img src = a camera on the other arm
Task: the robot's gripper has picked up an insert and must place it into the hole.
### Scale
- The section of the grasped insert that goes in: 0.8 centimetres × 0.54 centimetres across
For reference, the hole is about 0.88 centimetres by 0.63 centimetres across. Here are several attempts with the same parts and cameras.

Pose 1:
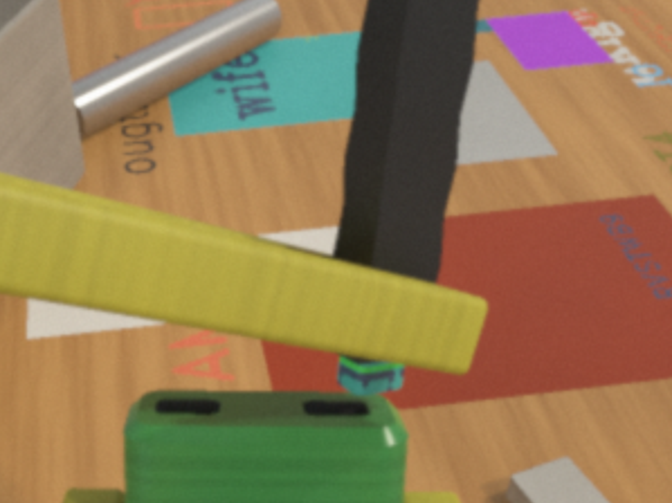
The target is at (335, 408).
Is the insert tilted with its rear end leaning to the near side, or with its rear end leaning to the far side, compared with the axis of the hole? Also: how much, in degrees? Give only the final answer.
Near side, 3°
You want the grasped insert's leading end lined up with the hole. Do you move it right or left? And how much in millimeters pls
Left, 4.2 mm
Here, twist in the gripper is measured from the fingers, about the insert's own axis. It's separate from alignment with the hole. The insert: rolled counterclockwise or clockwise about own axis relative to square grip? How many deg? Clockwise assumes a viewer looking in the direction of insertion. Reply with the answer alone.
Counterclockwise, 1°
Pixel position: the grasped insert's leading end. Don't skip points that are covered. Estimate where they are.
(369, 385)
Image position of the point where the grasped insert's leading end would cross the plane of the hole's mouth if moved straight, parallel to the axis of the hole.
(367, 408)

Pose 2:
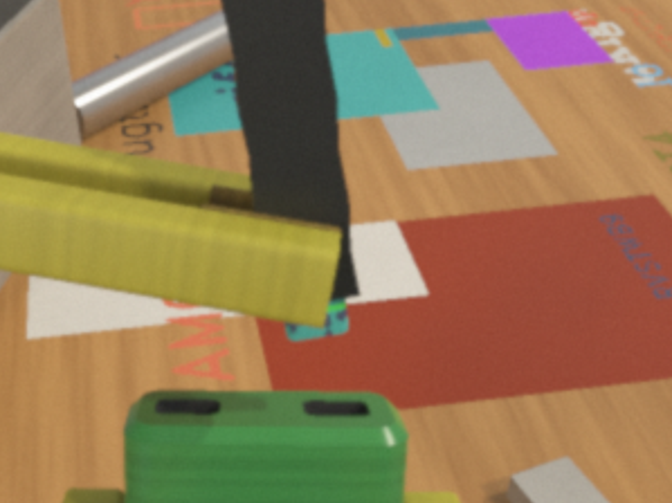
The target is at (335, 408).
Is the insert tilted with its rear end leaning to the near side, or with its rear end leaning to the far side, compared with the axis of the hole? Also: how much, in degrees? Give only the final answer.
Near side, 7°
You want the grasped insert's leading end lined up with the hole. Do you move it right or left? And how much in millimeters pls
Right, 2.9 mm
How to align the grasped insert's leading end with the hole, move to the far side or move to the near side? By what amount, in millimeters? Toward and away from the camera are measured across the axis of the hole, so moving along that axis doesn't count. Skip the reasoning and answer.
Far side, 1.3 mm
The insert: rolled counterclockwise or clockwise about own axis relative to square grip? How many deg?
Counterclockwise, 9°
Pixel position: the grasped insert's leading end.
(316, 330)
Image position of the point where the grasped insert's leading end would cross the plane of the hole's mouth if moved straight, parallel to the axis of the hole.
(313, 410)

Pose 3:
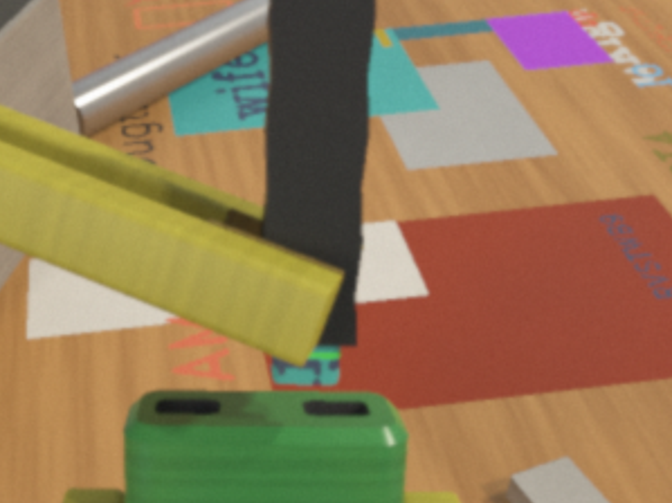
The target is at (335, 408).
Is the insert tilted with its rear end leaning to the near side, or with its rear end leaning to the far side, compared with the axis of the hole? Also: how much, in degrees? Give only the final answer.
Far side, 3°
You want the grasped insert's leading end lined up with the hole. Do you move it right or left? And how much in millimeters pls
Right, 4.1 mm
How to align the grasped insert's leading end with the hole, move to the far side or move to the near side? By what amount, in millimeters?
Far side, 10.0 mm
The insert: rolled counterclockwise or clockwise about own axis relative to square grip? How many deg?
Counterclockwise, 15°
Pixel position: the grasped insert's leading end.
(304, 378)
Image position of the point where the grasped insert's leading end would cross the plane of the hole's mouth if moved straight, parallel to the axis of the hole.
(302, 433)

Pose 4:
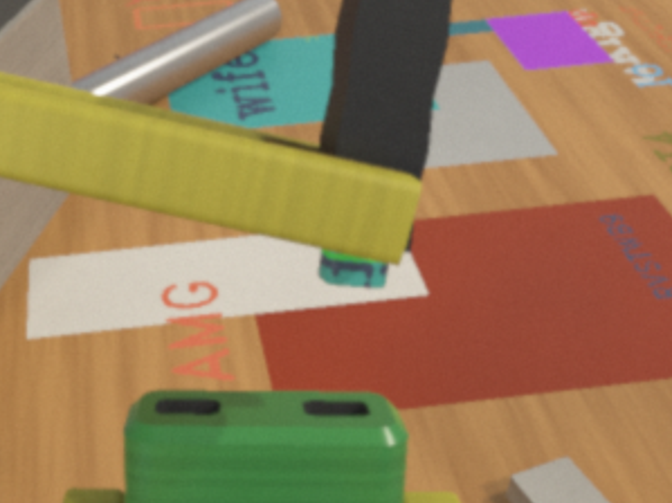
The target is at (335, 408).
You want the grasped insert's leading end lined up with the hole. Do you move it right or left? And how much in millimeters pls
Left, 1.1 mm
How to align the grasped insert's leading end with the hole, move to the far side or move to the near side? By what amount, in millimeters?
Far side, 1.4 mm
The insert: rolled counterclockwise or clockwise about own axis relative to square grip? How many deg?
Counterclockwise, 10°
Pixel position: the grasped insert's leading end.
(350, 282)
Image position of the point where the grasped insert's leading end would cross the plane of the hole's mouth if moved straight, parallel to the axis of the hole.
(344, 412)

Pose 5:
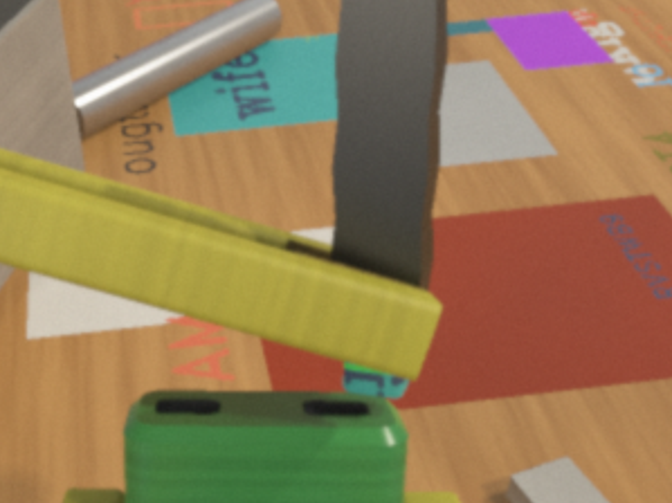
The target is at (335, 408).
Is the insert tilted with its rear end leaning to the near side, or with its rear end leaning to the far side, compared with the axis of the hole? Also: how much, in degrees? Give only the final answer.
Near side, 6°
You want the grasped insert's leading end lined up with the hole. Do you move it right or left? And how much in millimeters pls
Left, 5.1 mm
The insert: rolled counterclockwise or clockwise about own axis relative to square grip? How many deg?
Clockwise, 22°
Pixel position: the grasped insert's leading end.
(375, 387)
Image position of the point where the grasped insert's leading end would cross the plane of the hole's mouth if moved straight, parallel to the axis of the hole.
(374, 409)

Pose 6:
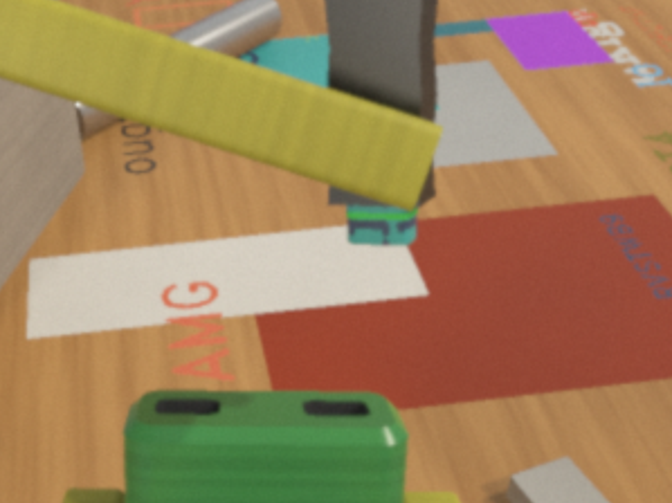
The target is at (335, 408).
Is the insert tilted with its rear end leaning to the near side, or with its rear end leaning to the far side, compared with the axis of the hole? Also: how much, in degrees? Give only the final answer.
Near side, 2°
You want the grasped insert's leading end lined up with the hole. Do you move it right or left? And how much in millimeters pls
Left, 4.8 mm
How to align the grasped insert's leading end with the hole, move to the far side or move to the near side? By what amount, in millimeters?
Far side, 0.8 mm
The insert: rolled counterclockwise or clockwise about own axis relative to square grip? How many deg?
Clockwise, 22°
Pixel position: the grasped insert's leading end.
(382, 241)
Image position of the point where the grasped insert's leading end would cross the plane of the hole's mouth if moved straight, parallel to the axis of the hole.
(372, 412)

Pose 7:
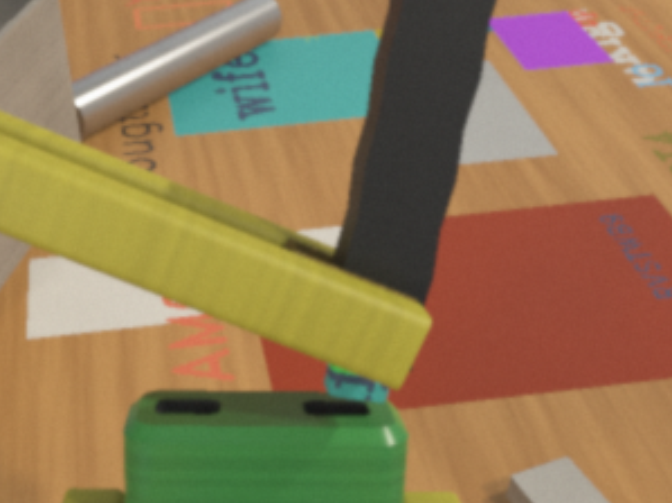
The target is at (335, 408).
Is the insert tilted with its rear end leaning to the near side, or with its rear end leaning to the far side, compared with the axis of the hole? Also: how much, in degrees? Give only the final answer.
Far side, 2°
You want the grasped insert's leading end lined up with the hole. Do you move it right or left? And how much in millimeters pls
Left, 2.3 mm
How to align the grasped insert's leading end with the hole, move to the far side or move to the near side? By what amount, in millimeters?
Far side, 0.1 mm
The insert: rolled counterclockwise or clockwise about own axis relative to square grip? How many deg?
Counterclockwise, 4°
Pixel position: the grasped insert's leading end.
(354, 393)
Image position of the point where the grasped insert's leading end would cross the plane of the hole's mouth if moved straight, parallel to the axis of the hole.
(353, 409)

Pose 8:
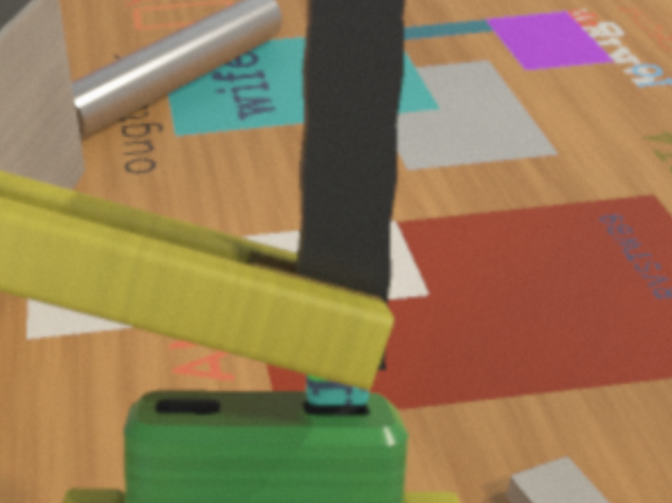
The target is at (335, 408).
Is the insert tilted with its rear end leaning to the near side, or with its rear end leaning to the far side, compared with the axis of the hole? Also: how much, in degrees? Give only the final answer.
0°
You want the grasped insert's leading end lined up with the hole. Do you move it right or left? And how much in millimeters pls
0.0 mm
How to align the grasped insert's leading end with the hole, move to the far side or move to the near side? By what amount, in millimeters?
0.0 mm
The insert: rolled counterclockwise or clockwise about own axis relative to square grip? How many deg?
0°
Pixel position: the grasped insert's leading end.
(336, 397)
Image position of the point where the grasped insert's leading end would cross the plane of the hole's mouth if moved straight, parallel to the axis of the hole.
(335, 408)
